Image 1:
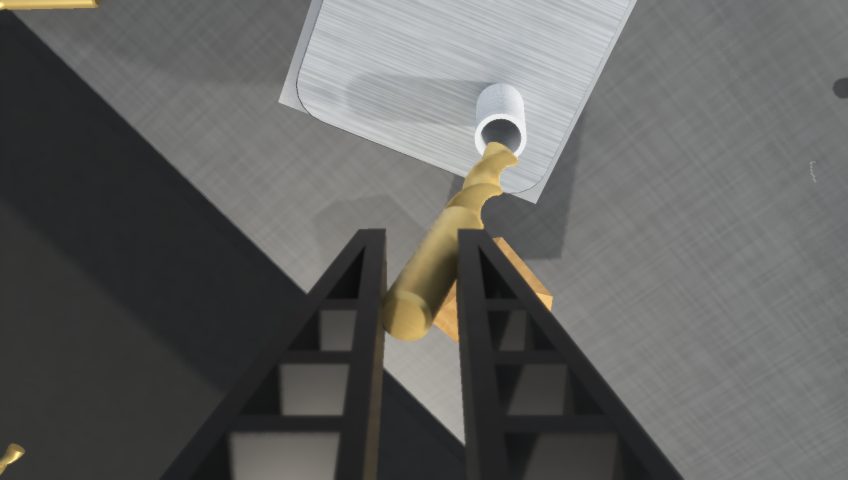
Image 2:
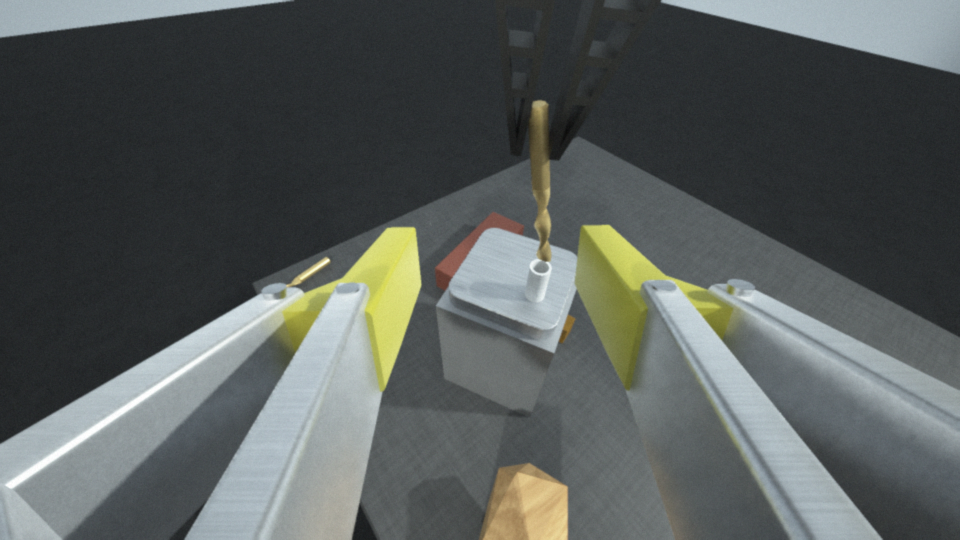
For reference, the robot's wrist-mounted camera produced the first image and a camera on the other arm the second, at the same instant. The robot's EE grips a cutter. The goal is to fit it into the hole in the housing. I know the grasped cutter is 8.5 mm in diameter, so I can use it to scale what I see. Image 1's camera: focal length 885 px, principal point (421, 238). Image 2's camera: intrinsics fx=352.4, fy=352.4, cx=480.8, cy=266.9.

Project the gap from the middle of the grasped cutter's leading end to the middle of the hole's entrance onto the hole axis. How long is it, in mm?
8.1 mm
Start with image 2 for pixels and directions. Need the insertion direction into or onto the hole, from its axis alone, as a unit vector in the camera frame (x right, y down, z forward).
[-0.03, 0.66, 0.75]
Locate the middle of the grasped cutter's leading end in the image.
(543, 258)
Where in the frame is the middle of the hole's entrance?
(540, 267)
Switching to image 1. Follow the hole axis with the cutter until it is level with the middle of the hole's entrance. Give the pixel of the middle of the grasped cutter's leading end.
(502, 142)
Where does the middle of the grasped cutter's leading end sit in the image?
(502, 153)
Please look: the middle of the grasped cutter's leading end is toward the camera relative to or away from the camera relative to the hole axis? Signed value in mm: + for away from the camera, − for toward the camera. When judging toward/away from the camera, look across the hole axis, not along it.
1.0
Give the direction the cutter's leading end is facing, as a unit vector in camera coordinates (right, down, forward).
[0.26, -0.37, 0.89]
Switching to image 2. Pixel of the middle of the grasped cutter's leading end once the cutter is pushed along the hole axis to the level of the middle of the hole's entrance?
(541, 268)
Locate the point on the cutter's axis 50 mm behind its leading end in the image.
(540, 182)
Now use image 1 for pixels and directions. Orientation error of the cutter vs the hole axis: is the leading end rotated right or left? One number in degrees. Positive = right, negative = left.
10.4
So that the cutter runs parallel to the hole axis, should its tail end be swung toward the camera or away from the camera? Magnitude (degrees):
Away, 3.7 degrees
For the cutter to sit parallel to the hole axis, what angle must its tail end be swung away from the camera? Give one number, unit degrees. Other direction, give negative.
3.7
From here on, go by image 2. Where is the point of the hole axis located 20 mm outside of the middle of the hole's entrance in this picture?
(546, 242)
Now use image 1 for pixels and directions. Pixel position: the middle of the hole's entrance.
(500, 138)
